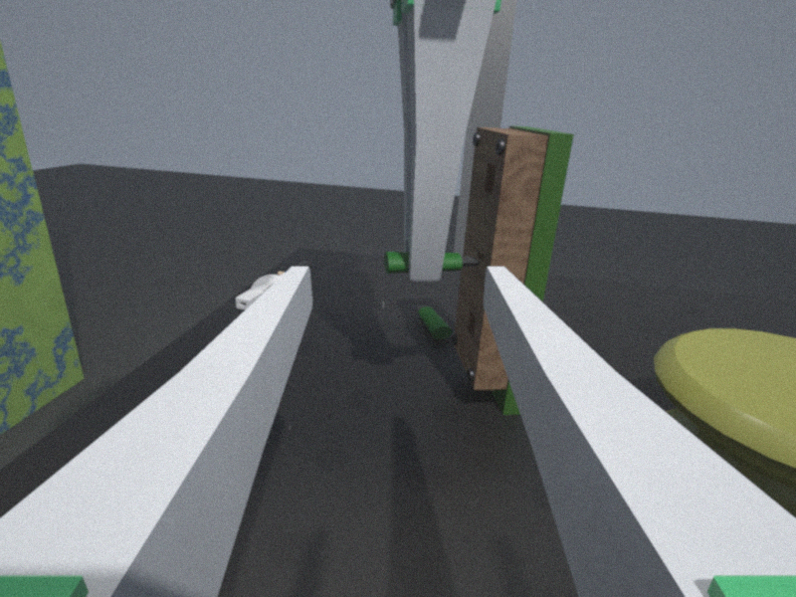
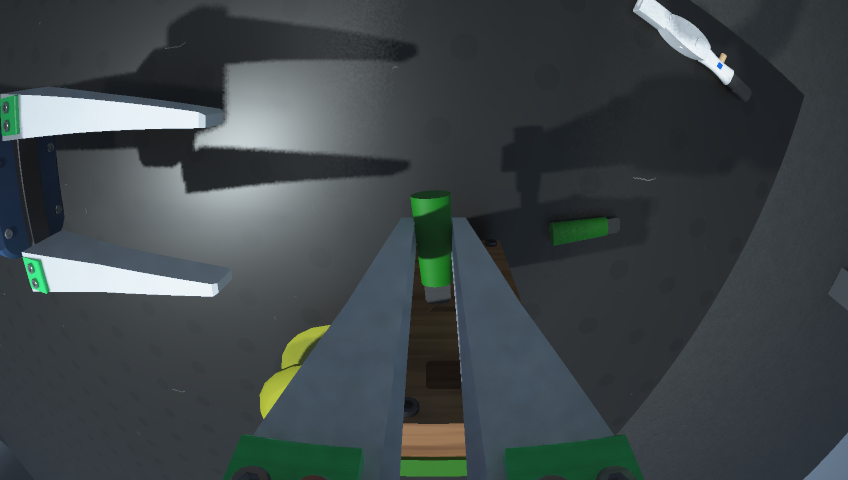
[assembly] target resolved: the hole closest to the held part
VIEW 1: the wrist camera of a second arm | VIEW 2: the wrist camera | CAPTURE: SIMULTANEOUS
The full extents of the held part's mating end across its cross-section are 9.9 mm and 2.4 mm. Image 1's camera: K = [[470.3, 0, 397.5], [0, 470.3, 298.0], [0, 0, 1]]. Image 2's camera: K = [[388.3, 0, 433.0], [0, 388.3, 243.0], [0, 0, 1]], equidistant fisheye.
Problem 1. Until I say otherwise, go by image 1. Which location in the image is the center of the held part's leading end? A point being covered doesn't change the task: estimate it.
[477, 261]
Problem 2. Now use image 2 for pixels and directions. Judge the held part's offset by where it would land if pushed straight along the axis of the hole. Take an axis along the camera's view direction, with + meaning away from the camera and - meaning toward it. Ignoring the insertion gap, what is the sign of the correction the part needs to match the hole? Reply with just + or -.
-
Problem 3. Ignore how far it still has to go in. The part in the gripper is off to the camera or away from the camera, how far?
Away from the camera, 2 mm.
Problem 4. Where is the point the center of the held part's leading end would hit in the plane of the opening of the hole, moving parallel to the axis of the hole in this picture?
[438, 306]
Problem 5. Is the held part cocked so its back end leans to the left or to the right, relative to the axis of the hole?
Left
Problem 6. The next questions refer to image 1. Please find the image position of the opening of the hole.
[480, 256]
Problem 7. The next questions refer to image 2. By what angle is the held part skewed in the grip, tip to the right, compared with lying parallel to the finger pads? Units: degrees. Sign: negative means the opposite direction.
4
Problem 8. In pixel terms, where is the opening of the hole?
[443, 308]
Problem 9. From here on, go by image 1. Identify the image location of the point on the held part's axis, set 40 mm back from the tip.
[396, 262]
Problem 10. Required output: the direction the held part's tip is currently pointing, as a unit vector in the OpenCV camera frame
[0.98, -0.03, 0.18]
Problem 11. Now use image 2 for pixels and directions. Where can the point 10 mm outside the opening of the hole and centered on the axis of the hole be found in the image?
[444, 287]
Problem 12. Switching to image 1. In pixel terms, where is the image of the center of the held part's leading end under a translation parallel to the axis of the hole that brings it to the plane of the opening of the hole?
[480, 261]
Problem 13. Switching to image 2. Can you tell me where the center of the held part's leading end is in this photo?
[438, 302]
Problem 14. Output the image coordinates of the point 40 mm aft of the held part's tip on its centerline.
[431, 206]
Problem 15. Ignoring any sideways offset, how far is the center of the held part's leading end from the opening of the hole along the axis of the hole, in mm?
2 mm
